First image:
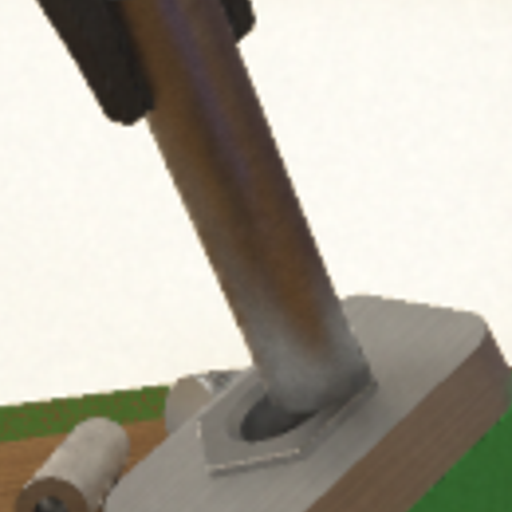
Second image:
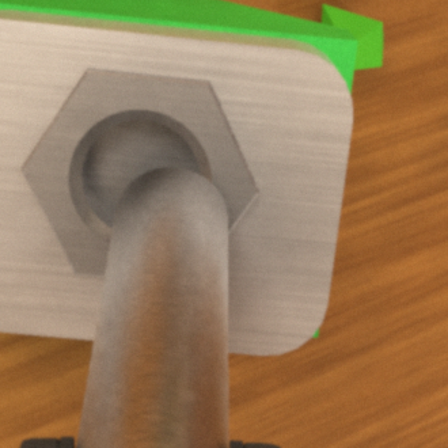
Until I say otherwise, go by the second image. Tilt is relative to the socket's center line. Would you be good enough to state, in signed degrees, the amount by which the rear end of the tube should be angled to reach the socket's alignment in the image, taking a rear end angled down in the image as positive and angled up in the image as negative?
-11°
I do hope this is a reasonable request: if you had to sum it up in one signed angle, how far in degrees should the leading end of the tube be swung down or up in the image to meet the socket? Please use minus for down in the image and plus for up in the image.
-11°
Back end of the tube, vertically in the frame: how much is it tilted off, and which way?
11°, down
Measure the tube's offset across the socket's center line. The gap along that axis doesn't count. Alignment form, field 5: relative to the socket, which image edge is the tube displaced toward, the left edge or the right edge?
Right edge
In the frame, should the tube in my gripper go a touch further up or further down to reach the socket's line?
up
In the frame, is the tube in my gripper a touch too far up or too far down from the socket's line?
down
